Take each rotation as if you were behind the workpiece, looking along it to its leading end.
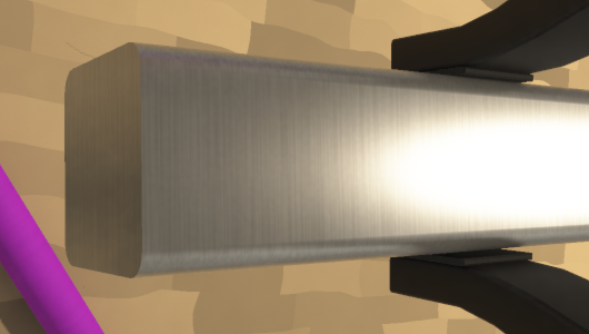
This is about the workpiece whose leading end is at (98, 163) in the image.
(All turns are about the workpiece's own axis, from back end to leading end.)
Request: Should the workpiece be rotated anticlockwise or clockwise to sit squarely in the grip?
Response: anticlockwise
